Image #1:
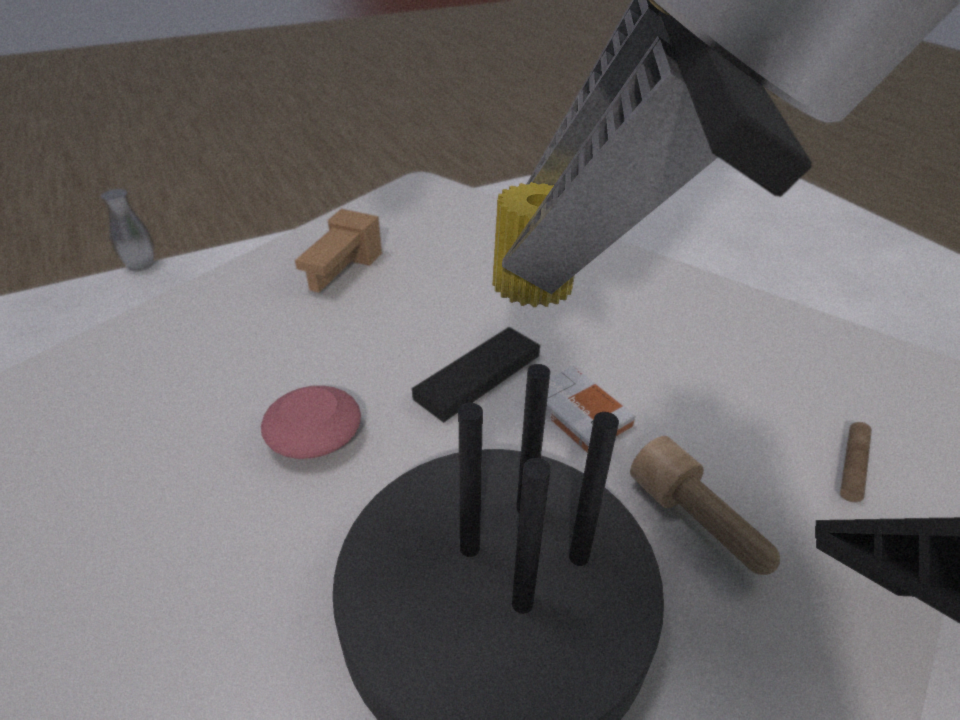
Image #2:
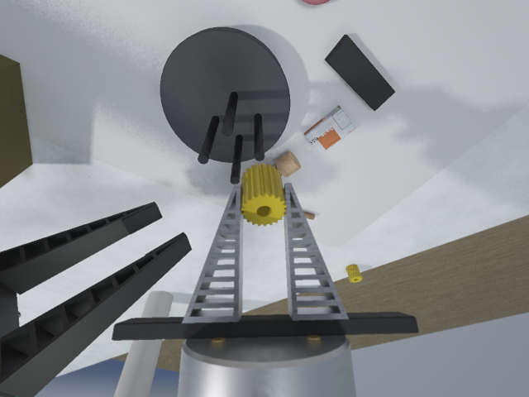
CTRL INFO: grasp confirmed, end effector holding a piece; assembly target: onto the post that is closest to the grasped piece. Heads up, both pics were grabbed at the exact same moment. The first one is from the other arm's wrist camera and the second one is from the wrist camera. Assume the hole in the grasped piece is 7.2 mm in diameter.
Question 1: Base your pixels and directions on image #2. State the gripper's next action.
Shift the piece 3.9 mm farther from the camera. Then guide it straight on.

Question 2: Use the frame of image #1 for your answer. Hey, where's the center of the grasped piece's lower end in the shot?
[532, 284]

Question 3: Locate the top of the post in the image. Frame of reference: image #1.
[538, 371]

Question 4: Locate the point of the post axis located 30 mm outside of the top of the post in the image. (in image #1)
[547, 285]

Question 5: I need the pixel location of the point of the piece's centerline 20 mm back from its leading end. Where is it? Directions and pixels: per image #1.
[539, 215]

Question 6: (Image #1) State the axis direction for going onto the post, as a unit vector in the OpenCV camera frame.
[-0.01, 0.76, 0.65]

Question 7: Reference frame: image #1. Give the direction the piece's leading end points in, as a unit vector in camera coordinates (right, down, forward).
[-0.04, 0.78, 0.63]

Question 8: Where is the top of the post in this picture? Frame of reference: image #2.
[259, 156]

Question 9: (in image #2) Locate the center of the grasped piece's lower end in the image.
[261, 179]

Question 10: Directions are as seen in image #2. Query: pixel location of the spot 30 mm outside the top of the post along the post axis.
[260, 185]

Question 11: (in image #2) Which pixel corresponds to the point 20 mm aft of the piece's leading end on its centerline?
[263, 205]

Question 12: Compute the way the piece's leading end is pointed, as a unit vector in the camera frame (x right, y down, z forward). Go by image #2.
[-0.07, -0.68, 0.73]

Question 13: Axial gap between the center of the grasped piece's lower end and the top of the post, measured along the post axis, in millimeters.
29.7 mm

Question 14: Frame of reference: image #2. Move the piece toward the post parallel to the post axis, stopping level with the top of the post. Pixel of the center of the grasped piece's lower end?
[260, 151]

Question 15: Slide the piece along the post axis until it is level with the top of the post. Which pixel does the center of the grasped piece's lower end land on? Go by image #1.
[525, 369]

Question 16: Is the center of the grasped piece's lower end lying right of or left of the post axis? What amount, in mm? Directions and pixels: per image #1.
left, 3.9 mm
